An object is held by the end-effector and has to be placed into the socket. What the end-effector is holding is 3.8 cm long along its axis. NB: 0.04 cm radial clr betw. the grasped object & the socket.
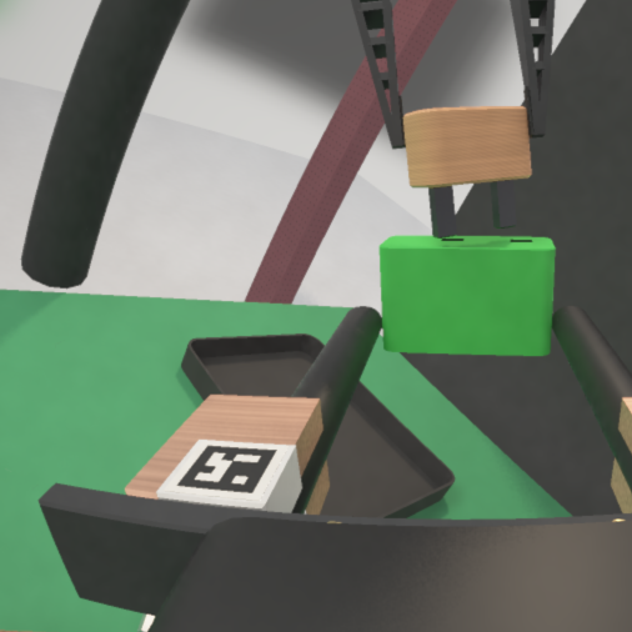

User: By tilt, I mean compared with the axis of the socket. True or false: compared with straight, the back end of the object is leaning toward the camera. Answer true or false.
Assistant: false
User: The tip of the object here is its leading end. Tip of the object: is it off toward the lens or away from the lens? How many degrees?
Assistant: Toward the lens, 2°
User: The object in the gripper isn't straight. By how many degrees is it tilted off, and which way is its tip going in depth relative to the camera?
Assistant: 2°, tip toward the camera
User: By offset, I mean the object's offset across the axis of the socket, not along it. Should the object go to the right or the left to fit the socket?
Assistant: It should go to the right.
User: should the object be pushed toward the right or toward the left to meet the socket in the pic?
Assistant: toward the right
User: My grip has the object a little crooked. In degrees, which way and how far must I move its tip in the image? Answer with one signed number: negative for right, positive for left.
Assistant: 5°
